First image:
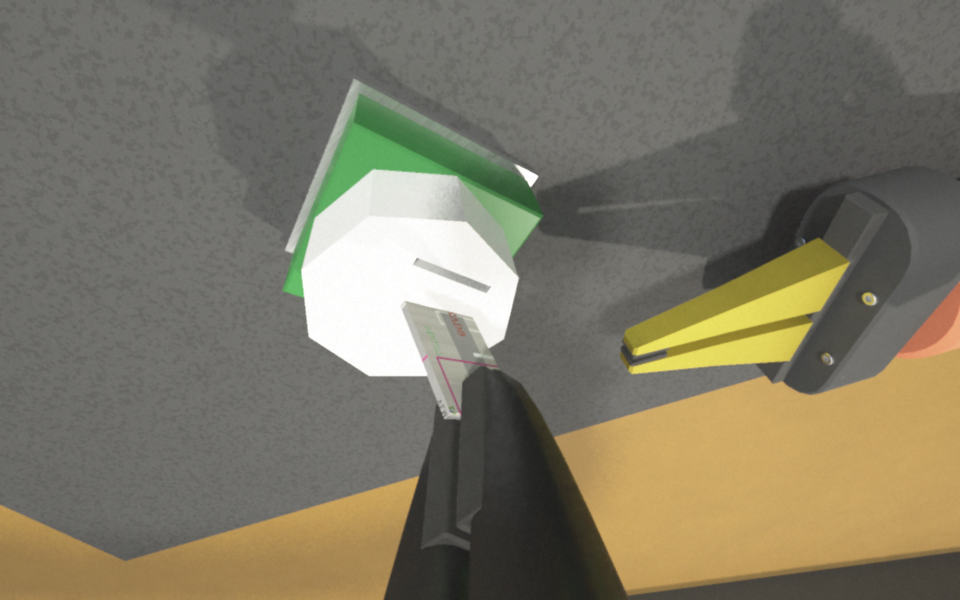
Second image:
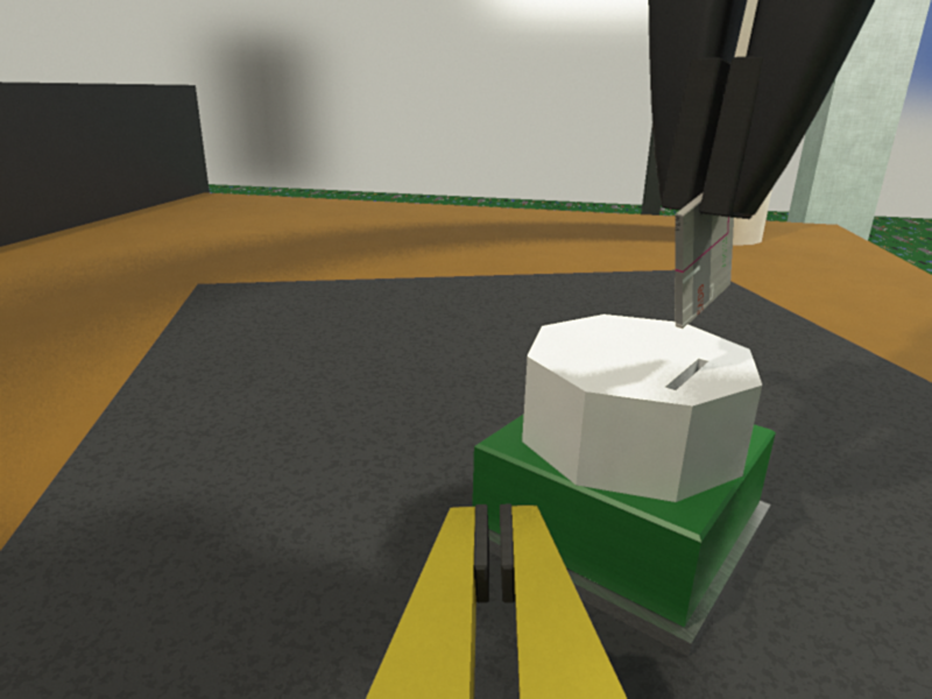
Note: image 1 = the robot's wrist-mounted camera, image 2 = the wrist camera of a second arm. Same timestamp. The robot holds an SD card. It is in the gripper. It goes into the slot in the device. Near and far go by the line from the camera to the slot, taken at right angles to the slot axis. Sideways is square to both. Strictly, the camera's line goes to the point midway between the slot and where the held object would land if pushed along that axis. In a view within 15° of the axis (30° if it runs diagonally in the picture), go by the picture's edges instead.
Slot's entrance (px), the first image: [453, 276]
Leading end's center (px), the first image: [438, 311]
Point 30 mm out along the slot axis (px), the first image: [463, 350]
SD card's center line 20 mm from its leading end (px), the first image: [466, 373]
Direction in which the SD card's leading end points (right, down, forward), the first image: [-0.39, -0.72, 0.57]
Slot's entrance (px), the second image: [687, 373]
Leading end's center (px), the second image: [703, 305]
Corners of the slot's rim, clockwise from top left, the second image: [664, 387], [698, 358], [709, 360], [675, 390]
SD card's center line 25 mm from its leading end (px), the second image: [706, 219]
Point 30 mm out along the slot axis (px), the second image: [706, 264]
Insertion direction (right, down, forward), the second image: [-0.02, 0.92, 0.38]
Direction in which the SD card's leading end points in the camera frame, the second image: [0.20, 0.79, 0.58]
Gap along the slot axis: 18 mm
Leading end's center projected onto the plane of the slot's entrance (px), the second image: [693, 366]
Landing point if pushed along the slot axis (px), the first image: [434, 270]

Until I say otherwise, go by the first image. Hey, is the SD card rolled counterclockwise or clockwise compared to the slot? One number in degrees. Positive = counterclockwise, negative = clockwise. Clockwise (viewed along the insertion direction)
-9

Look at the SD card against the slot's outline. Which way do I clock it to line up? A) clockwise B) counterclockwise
B

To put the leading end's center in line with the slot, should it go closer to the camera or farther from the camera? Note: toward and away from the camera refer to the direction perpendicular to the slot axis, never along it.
Farther

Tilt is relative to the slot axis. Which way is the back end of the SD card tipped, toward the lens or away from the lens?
Away from the lens

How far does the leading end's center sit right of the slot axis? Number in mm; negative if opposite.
-5

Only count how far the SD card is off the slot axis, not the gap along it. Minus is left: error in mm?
-5 mm
